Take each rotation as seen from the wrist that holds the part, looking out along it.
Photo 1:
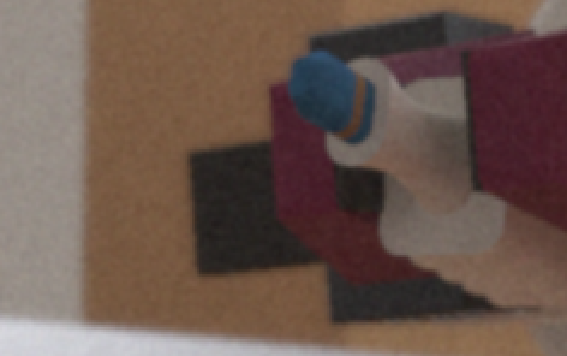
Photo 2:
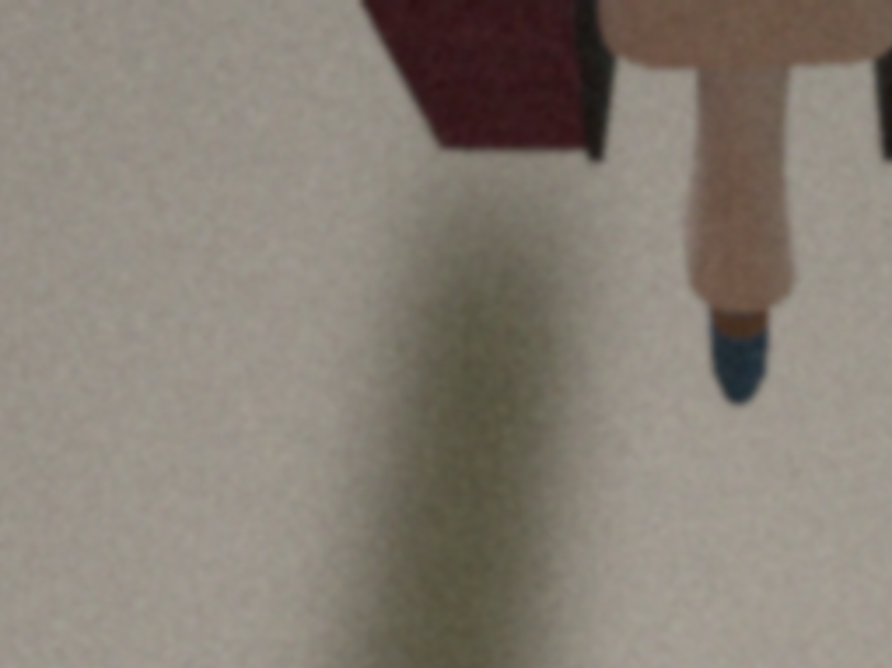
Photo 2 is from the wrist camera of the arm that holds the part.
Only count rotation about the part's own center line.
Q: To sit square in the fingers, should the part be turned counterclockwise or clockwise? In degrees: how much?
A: clockwise, 4°
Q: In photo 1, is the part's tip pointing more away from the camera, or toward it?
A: toward
